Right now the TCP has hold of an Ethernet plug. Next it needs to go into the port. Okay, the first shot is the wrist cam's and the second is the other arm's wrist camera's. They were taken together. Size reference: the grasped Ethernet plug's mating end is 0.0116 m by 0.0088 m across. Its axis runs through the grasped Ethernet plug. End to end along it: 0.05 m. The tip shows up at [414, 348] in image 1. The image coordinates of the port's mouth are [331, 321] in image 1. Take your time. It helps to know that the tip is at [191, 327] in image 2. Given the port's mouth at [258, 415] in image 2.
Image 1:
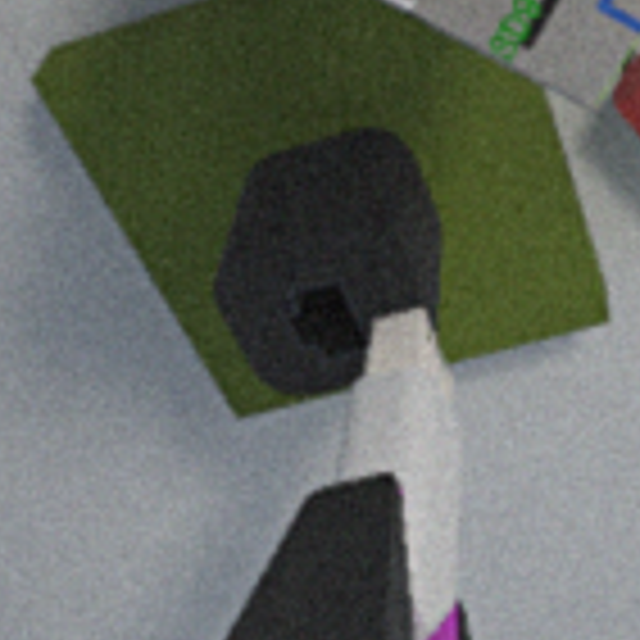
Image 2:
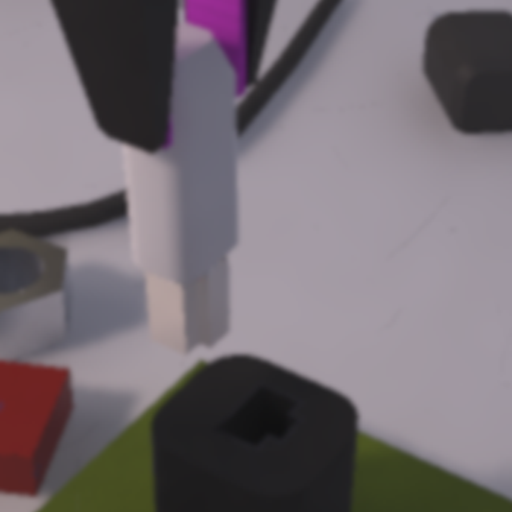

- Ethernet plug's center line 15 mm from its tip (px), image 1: [407, 415]
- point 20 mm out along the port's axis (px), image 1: [316, 410]
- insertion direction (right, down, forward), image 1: [-0.04, -0.66, 0.75]
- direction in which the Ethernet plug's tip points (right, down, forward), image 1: [-0.03, -0.62, 0.78]
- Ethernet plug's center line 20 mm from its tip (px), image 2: [185, 223]
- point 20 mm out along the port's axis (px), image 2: [261, 315]
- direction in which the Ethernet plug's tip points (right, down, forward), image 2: [-0.03, 0.78, 0.62]
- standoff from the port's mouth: 11.4 mm
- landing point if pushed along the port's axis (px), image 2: [192, 383]
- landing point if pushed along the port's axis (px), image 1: [418, 300]
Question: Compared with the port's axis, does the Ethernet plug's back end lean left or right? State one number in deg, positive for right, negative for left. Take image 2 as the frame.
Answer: -1
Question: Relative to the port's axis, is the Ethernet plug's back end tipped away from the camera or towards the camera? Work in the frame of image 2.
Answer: towards
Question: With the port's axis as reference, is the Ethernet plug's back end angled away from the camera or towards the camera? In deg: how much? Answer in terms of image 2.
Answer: 2 degrees towards
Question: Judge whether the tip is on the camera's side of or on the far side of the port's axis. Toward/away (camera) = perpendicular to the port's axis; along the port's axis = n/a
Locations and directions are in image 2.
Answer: far side
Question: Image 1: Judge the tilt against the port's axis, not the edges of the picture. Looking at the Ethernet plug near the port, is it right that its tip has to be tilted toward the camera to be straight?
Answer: Yes
